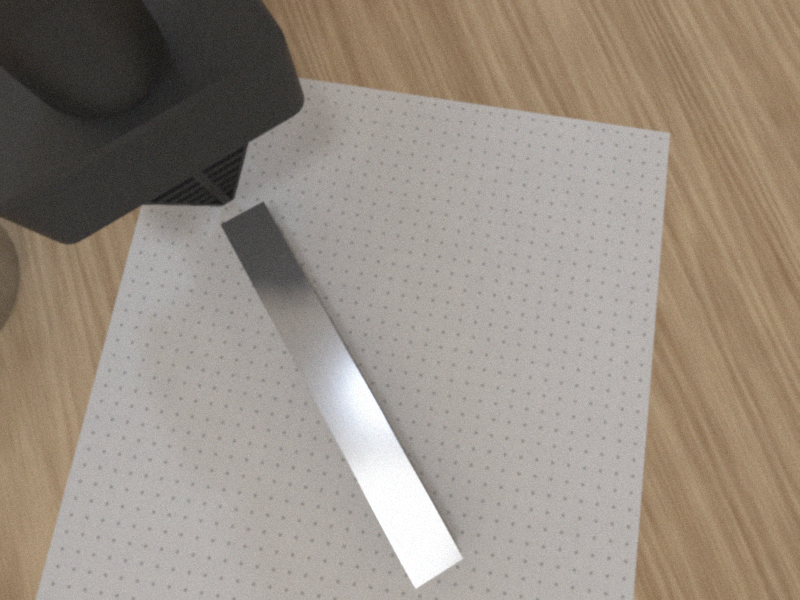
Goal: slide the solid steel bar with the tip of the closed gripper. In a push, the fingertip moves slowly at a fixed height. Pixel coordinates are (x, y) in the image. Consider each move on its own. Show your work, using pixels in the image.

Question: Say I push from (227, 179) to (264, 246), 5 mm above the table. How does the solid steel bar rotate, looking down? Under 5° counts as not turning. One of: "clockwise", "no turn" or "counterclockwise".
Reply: Center of mass: (337, 382)
The line of the push goes through the center of mass.
That leaves almost no lever to turn it.
Answer: no turn

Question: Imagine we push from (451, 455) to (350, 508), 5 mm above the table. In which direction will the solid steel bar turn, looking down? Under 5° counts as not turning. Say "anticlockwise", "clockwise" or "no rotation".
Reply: Center of mass: (337, 382)
Looking along the push, its line passes 58 mm left of the center of mass.
Pushing on the left turns it clockwise.
Answer: clockwise
